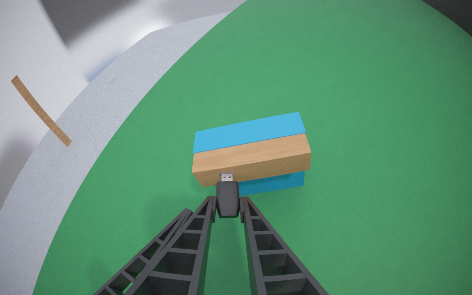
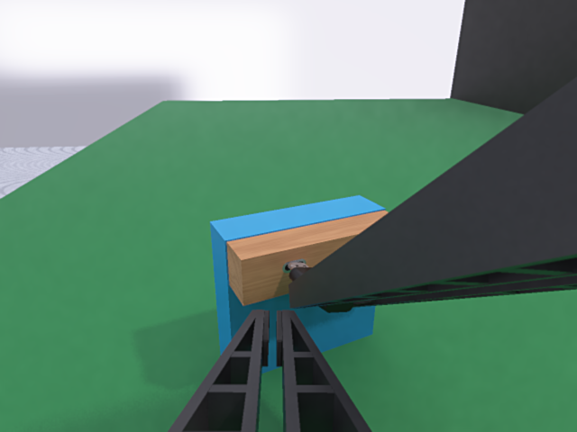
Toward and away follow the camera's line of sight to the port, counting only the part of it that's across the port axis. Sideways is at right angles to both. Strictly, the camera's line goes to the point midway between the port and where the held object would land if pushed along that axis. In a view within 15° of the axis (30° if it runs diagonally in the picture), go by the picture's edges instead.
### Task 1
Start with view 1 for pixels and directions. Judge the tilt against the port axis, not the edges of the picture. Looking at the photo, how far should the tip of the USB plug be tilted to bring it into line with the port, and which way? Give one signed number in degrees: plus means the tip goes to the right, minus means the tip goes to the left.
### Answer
2°

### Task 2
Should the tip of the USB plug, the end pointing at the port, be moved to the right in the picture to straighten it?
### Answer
Yes

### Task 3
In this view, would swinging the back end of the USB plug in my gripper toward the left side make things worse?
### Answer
No

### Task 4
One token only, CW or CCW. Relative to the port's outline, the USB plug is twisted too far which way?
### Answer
CW
